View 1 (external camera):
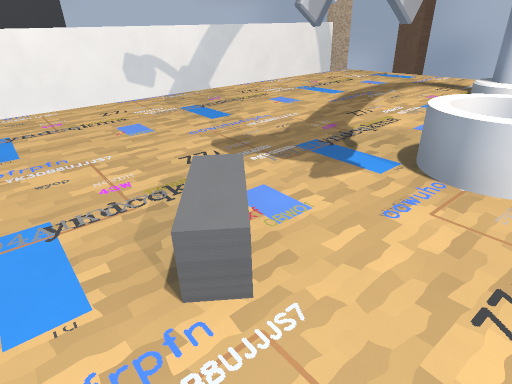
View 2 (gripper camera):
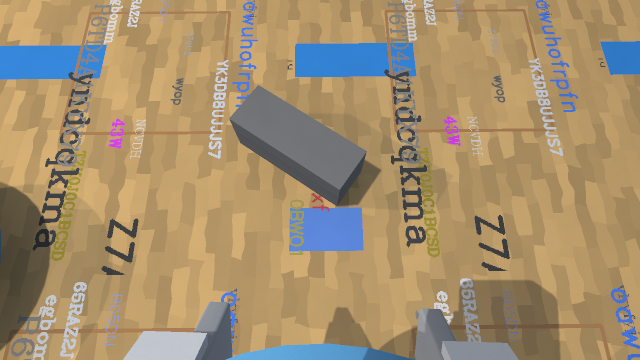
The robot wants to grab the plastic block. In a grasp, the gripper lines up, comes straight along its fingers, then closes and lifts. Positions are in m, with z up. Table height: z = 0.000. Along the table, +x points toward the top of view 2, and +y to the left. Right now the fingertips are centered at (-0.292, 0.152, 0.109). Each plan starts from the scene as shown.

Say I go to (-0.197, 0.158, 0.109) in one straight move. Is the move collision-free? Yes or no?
Yes

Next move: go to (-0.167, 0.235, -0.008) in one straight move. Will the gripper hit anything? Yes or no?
Yes

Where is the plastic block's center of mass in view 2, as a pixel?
(298, 146)
